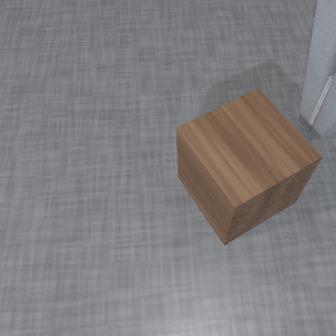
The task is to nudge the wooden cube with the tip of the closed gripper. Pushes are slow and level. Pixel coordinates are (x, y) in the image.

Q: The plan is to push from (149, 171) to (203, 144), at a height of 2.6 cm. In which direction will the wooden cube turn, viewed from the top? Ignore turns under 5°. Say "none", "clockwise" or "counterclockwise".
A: clockwise

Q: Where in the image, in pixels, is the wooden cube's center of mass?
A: (241, 168)

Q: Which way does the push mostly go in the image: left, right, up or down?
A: right
